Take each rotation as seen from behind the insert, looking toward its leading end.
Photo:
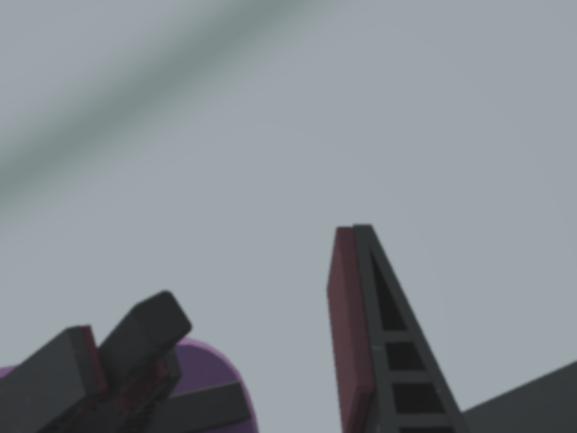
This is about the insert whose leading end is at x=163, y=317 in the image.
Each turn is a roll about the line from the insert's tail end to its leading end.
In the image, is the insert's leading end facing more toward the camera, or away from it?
toward
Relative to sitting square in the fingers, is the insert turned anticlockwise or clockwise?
clockwise
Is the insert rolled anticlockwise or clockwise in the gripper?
clockwise
